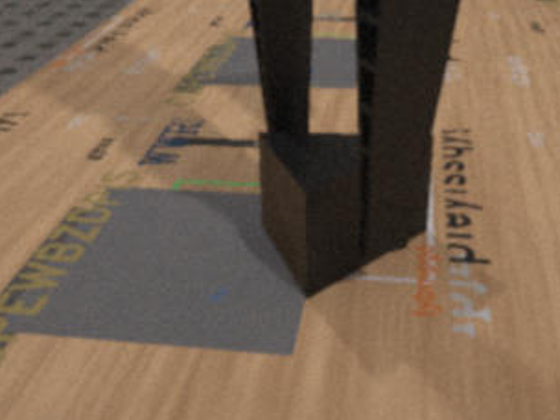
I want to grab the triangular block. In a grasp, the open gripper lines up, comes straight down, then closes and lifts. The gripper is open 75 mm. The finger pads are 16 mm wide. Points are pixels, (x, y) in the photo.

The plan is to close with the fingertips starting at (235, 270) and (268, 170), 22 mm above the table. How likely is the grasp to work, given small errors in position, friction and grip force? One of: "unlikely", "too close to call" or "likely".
too close to call
